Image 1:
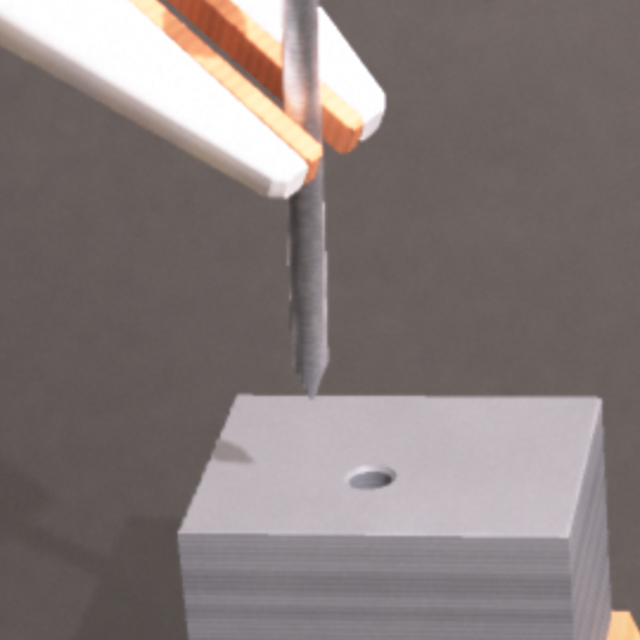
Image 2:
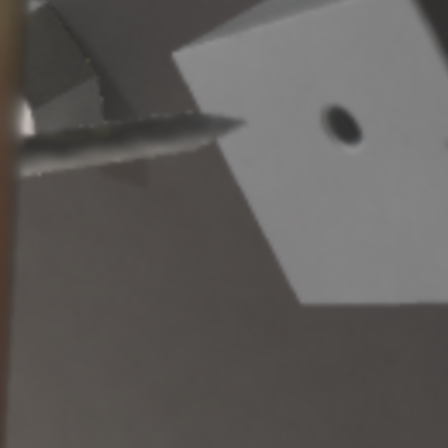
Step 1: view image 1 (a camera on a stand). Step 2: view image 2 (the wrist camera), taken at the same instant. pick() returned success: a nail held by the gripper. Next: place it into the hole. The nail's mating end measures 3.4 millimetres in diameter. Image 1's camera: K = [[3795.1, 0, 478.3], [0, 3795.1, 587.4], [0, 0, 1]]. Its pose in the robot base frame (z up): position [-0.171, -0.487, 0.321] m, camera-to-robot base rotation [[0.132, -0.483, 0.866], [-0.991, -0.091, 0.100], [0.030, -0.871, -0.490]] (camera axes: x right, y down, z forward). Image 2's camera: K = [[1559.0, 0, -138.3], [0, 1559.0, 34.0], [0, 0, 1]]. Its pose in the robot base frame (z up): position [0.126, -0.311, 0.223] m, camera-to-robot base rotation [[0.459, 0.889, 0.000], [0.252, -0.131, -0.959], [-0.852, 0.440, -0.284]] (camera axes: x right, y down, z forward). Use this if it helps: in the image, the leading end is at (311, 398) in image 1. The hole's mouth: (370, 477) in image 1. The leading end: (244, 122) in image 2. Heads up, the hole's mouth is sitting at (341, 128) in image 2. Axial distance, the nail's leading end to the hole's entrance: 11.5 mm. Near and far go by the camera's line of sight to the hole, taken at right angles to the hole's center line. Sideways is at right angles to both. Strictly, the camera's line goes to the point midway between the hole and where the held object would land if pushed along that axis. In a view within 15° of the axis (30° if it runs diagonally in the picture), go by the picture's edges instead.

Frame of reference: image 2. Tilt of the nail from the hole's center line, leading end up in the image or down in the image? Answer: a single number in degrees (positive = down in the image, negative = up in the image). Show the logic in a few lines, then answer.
Leading end at (244, 122)
10 mm back along its center line: (139, 138)
If it were straight, that would be at (157, 175)
The difference has a component of 41.6 px up in the image
At about 11.87 px/mm, that's 41.6 / 11.87 = 3.5 mm
Its rear end leans asin(3.5 / 10) = 20° that way, so its leading end points down in the image
So: 20

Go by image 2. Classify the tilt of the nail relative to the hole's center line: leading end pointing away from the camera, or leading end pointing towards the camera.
towards

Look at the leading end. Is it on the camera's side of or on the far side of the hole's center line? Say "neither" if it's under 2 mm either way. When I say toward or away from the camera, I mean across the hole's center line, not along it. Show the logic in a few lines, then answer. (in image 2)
Image 2: leading end at (244, 122), hole at (341, 128)
Image 1: leading end at (311, 398), hole at (370, 477)
Let g be the gap along the axis, d the offset away from image 2's camera, and s the offset downward in image 2
s ≈ -5.0 mm
In image 2 it looks 6.5 mm out along the axis: 0.82 g + 0.57 d + 0.01 s = 6.5
In image 1 it looks -5.0 mm across the axis (right is positive): 1.0 d - 0.01 s = -5.0
Solving: g = 11.5 mm, d = -5.0 mm
So: camera's side
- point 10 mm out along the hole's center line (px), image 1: (362, 385)
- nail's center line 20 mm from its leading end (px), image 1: (306, 245)
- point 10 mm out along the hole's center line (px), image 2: (262, 178)
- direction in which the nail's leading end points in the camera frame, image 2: [0.96, -0.12, 0.24]
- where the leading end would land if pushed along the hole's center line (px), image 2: (338, 65)
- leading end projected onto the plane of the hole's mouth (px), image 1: (320, 504)
